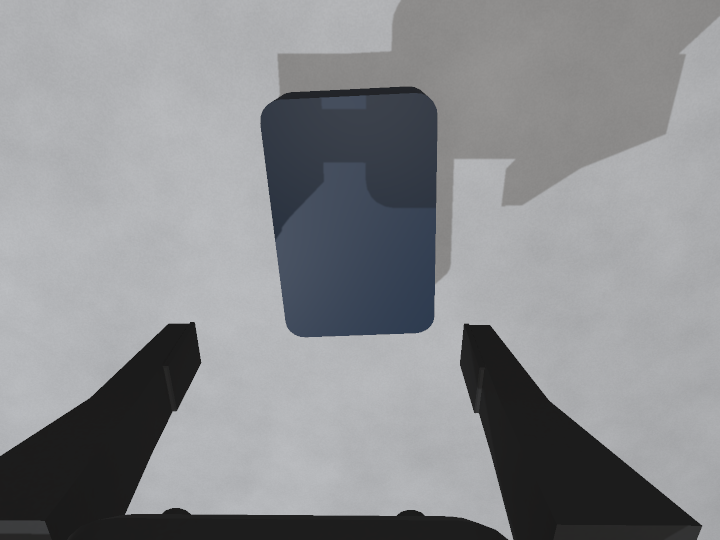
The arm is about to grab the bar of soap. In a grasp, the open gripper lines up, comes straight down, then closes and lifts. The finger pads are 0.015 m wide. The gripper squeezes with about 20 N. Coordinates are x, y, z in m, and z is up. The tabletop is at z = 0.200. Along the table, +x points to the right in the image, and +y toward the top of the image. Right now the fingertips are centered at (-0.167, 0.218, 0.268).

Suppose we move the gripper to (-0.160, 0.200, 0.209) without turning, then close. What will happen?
It's held firmly, and lifts cleanly.

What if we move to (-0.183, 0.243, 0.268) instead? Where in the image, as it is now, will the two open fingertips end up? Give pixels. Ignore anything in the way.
(129, 264) and (411, 265)

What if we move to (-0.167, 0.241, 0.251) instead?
(205, 248) and (458, 249)

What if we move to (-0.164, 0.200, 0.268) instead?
(216, 390) and (467, 392)

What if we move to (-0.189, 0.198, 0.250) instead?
(158, 362) and (384, 364)

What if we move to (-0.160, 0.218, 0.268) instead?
(222, 342) and (485, 344)

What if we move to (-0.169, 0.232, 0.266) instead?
(186, 297) and (457, 298)

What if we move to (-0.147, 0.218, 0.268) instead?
(265, 342) and (528, 344)

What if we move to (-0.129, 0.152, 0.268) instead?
(330, 499) and (554, 501)
